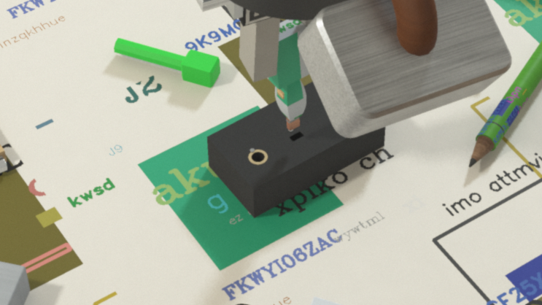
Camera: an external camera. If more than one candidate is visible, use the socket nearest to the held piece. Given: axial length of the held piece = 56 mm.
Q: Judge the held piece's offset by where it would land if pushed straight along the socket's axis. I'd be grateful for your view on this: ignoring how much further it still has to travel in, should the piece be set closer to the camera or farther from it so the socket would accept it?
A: farther

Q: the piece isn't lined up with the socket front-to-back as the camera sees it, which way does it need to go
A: back, away from the camera

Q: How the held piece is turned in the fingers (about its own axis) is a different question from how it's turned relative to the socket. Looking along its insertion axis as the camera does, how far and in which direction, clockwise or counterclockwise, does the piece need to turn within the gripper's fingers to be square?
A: It needs to turn 9° clockwise in the fingers.

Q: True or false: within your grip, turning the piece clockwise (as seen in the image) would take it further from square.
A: False

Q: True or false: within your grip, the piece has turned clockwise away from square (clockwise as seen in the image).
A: False

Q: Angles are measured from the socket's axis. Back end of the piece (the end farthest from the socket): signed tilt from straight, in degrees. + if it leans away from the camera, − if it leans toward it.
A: 4°

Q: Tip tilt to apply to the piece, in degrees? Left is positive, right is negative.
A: +4°

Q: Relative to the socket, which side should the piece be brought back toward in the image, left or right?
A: Right

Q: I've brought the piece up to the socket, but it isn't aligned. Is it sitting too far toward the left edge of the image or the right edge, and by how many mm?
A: The left edge, 1.3 mm
